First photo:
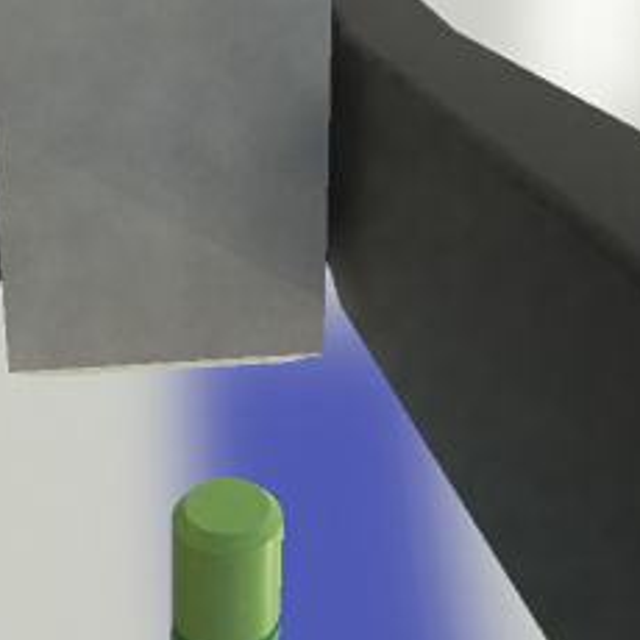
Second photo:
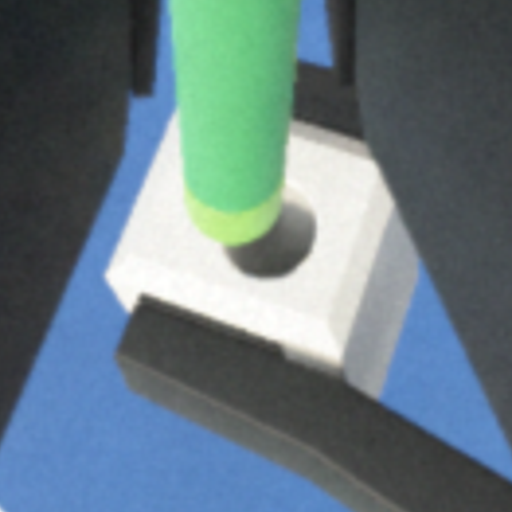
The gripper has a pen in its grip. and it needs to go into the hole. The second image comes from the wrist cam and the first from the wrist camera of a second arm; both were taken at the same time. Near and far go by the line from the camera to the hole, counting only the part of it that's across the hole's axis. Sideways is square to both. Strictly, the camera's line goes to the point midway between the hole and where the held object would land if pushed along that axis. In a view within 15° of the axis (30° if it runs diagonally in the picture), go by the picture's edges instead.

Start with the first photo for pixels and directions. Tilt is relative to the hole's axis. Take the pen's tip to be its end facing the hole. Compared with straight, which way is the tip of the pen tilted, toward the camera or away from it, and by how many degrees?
Away from the camera, 6°
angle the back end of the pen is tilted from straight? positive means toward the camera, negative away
+6°
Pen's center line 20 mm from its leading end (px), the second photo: (234, 120)
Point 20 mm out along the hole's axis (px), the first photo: (190, 515)
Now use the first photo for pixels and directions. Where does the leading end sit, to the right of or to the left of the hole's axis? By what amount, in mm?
3 mm right
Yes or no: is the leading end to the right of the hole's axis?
Yes
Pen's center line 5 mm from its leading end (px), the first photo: (226, 560)
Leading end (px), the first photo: (227, 504)
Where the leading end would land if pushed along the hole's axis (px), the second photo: (256, 256)
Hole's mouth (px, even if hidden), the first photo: (185, 294)
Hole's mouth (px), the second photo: (269, 228)
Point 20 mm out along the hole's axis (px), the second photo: (248, 163)
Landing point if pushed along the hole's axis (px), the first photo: (225, 290)
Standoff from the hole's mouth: 19 mm
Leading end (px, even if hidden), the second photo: (233, 196)
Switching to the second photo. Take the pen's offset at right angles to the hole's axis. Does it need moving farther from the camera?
Yes.
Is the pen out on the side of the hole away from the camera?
No
